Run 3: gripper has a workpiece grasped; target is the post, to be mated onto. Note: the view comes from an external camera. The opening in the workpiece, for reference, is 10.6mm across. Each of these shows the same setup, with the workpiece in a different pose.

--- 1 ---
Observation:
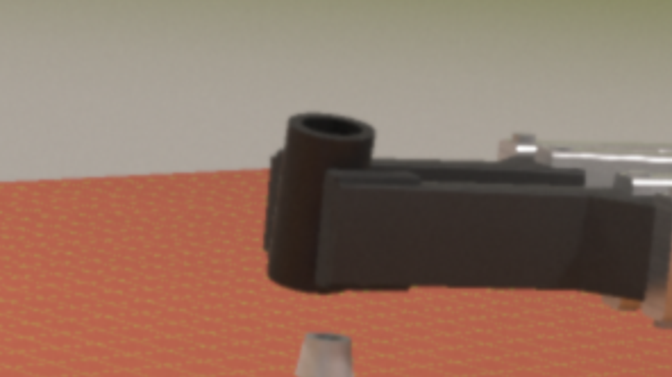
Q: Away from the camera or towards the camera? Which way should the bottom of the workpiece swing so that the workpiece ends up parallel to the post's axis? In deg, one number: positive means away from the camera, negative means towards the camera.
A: -9
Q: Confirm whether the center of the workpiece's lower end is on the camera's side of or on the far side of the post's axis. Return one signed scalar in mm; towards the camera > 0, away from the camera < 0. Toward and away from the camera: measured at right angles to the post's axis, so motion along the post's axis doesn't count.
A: -2.2
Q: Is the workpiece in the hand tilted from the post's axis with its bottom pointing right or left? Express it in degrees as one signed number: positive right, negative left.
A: -3
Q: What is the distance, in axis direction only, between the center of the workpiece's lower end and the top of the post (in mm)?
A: 9.3 mm

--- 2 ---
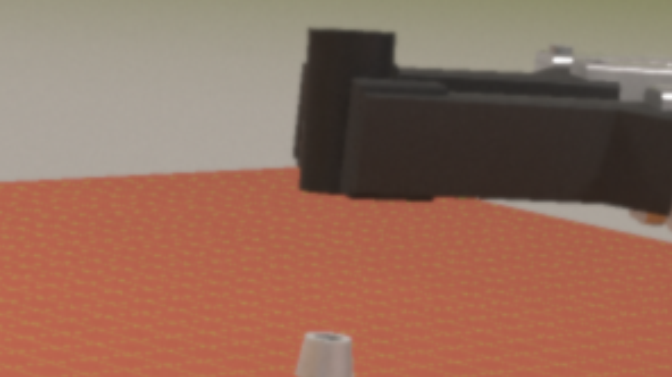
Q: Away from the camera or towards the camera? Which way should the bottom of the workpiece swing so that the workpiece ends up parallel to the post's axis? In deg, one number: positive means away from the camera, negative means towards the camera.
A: 4
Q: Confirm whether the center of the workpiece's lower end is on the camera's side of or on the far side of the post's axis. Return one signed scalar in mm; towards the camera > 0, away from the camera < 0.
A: -2.9
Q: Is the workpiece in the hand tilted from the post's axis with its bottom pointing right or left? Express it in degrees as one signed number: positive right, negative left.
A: 2
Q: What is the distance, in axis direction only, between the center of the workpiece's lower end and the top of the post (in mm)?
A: 24.9 mm

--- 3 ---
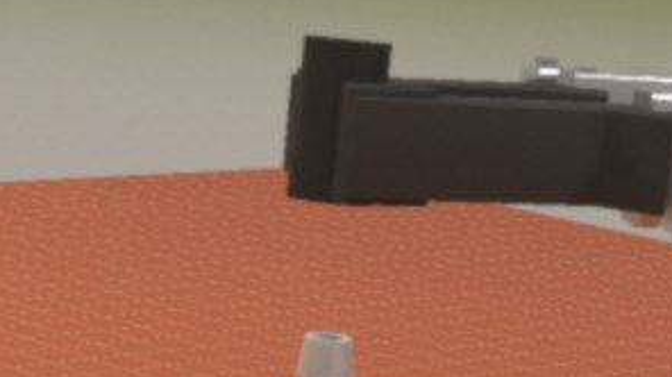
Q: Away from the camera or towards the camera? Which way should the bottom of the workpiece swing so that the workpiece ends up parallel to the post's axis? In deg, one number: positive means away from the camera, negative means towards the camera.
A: 5
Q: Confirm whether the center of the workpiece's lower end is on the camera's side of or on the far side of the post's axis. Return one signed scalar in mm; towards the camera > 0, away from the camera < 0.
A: 0.9
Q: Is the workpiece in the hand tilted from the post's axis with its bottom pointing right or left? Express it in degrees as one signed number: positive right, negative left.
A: -1
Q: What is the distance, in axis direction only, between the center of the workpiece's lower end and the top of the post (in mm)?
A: 23.7 mm

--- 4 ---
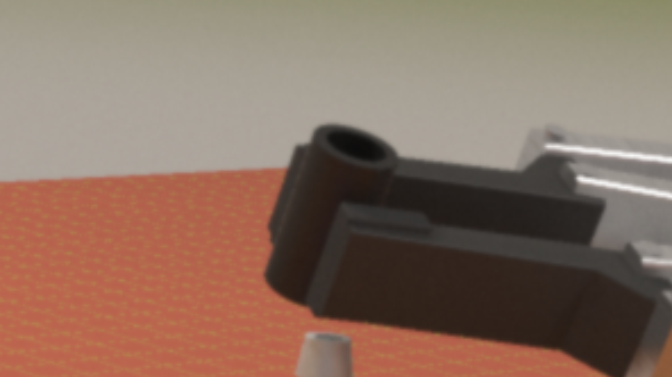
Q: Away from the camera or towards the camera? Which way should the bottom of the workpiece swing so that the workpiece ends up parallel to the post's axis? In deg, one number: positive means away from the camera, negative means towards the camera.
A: -16
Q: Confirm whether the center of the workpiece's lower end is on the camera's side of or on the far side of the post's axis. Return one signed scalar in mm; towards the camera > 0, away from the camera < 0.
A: 3.4
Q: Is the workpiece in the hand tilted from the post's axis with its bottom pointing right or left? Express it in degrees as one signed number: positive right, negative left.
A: -13
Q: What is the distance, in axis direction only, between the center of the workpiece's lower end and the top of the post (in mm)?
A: 8.9 mm
